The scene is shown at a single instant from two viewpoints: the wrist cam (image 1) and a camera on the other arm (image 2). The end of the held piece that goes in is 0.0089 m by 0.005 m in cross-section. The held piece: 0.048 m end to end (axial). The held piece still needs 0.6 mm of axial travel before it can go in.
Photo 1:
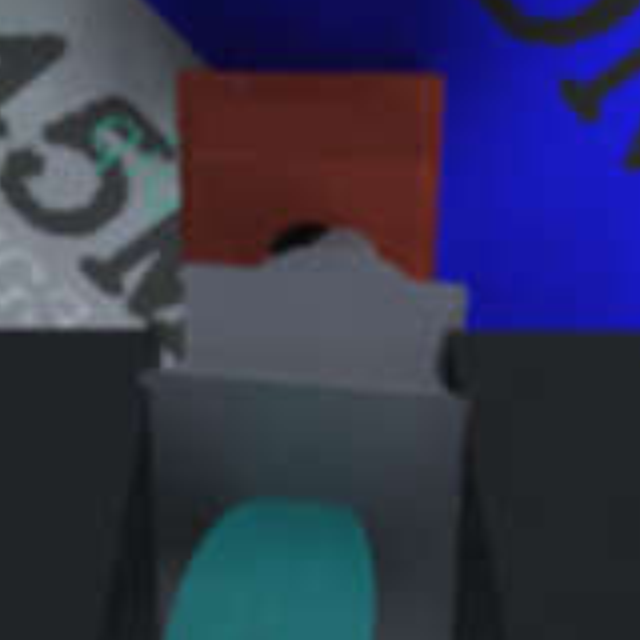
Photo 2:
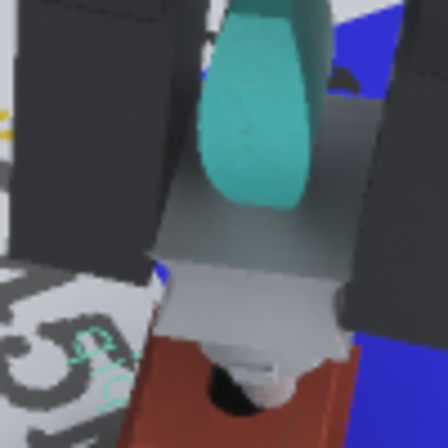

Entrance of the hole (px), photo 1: (309, 276)
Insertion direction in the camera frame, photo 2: [-0.01, 0.69, 0.72]
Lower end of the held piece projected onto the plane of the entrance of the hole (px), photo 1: (344, 271)
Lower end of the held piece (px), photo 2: (272, 373)
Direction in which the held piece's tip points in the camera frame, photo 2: [0.09, 0.74, 0.66]
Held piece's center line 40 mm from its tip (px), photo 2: (267, 60)
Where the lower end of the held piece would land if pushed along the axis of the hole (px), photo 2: (271, 376)
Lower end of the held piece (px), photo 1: (344, 276)
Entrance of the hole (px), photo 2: (242, 374)
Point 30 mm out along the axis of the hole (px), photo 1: (309, 631)
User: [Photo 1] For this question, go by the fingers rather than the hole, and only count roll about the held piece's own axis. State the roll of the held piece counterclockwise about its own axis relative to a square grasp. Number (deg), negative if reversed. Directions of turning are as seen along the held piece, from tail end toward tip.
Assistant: 0
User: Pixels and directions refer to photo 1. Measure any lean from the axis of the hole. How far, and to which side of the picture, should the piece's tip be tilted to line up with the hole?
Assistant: 7° to the left
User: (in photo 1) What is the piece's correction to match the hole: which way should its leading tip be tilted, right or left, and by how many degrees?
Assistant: Left, 7 degrees
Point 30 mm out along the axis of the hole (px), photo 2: (275, 167)
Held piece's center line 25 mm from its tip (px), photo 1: (304, 534)
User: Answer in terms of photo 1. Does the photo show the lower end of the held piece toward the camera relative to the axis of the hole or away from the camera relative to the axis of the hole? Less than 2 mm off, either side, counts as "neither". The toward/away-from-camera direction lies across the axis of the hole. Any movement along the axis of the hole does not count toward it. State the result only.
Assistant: neither
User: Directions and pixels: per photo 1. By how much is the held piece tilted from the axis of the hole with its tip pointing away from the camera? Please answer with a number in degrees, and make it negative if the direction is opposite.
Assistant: +3
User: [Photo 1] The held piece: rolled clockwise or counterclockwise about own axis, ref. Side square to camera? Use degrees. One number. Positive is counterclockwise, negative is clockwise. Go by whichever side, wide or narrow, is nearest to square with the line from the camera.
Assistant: +7
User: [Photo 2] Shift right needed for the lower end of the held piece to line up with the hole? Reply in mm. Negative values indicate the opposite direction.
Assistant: -2.8
